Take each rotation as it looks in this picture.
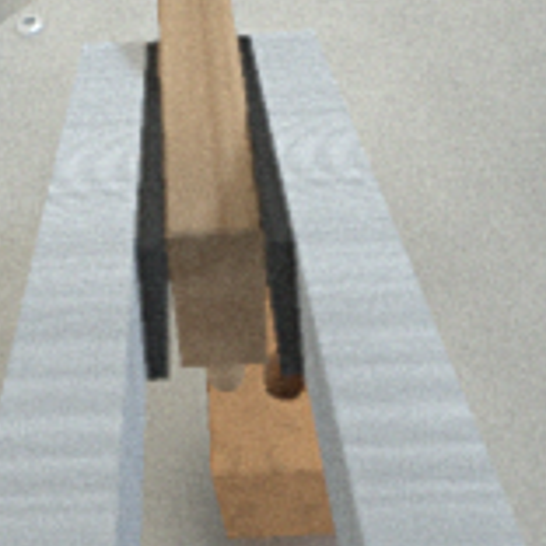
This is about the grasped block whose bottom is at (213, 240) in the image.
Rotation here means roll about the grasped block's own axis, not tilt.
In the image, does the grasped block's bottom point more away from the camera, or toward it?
Away

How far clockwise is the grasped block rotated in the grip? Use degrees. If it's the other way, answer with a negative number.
0
